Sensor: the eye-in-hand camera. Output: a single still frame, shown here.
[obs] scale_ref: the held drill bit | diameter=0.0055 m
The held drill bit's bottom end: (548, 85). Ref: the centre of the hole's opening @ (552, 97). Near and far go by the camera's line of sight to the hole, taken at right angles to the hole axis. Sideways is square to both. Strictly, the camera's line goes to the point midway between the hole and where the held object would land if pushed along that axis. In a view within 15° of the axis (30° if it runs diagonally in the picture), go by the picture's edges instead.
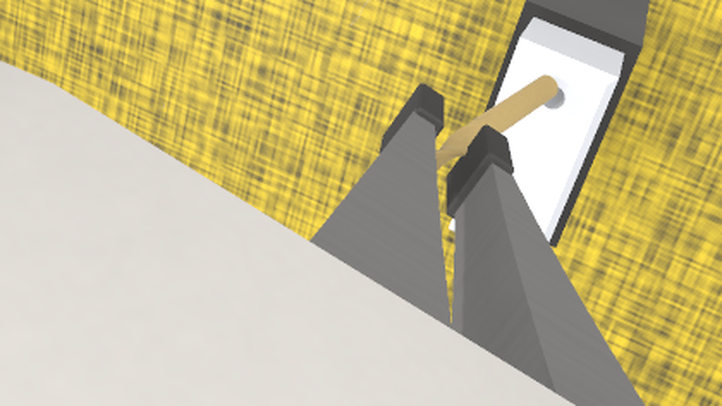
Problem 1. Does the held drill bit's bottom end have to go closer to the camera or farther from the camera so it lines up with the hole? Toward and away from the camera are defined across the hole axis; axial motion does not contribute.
Farther
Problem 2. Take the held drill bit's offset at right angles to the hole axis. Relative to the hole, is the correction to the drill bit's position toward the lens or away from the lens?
Away from the lens
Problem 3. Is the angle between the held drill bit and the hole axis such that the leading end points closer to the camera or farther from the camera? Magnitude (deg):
Closer, 11.5°
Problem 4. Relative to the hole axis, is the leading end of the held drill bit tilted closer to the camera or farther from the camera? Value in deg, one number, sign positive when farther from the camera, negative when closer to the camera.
-11.5
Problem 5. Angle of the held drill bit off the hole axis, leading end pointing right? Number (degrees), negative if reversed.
18.8
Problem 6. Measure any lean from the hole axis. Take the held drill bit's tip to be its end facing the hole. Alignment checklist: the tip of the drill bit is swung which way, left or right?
right
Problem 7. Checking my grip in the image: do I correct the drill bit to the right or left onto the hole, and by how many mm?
Right, 1.8 mm
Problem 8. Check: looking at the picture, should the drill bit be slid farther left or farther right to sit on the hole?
Farther right
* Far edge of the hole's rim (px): (547, 107)
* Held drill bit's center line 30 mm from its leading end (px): (471, 137)
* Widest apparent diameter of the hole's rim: 26 px
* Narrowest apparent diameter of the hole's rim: 23 px
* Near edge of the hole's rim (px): (557, 86)
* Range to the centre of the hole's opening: 17.9 cm
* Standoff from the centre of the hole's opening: 0.0010 m
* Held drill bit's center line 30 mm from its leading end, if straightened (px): (523, 140)
